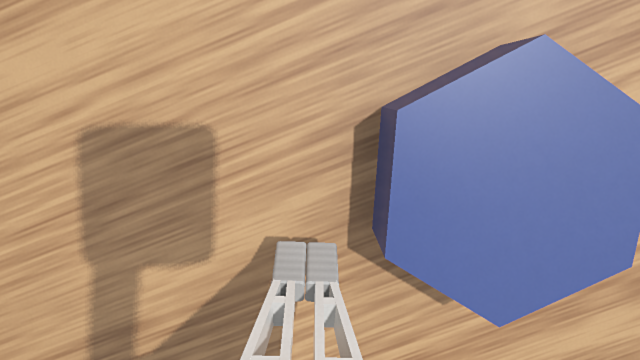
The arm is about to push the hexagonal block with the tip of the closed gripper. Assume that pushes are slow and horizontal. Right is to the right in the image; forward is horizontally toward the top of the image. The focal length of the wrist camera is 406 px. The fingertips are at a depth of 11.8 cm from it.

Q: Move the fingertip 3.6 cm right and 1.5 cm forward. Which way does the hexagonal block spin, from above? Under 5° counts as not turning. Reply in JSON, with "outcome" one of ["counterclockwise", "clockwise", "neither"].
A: {"outcome": "neither"}

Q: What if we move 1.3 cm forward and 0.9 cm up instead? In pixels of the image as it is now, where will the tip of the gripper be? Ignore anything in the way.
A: [305, 217]

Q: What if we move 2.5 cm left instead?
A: [218, 251]

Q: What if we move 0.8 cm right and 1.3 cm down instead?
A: [331, 234]
